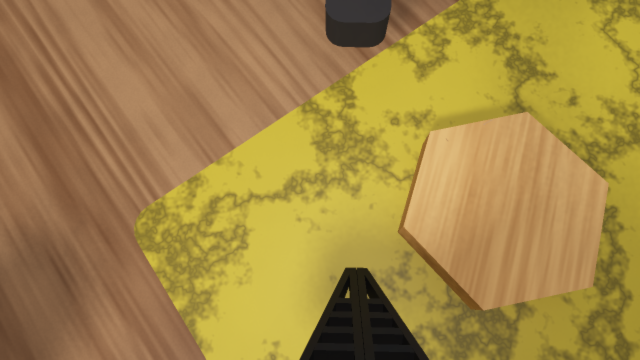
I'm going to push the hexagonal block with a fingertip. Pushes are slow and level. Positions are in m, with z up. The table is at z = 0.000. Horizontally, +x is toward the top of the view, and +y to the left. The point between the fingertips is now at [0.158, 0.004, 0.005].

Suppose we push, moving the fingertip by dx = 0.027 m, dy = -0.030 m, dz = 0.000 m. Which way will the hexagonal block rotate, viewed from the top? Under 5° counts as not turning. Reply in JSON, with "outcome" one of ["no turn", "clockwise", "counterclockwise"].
{"outcome": "clockwise"}
